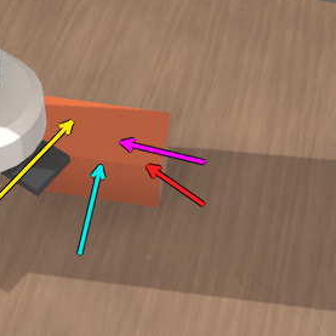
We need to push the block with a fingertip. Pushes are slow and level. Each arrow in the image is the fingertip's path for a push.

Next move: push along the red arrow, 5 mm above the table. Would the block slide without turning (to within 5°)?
No.
